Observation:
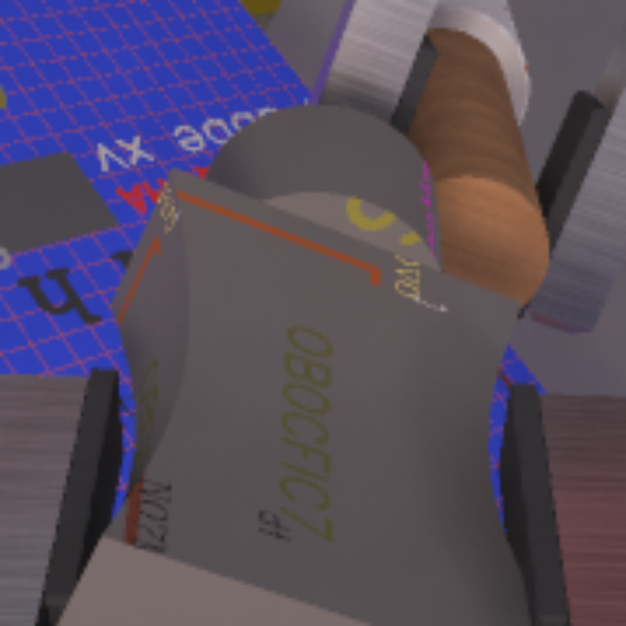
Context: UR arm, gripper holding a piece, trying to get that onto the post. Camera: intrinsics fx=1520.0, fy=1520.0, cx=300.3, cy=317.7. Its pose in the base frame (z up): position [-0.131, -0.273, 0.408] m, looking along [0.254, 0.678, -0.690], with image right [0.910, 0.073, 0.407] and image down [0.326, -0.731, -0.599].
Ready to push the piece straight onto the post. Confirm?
No. Swing the piece's tail end 7 deg toward the camera, pivoting on its leading end. Shift the piece 0.0161 m right and 0.0079 m away from the camera. Then slide it straight on.

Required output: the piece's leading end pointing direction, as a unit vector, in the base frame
[0.04, 0.98, -0.20]

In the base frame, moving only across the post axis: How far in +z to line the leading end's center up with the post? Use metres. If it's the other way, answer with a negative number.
0.0013

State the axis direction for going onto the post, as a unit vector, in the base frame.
[0.09, 0.95, -0.31]

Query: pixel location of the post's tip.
(463, 255)

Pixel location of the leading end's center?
(318, 208)

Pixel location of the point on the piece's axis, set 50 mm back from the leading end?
(308, 513)

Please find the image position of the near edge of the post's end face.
(460, 177)

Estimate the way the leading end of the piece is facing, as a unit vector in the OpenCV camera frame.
[0.03, -0.58, 0.81]

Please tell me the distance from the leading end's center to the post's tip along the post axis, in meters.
0.0017 m

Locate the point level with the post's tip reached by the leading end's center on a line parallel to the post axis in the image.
(318, 202)
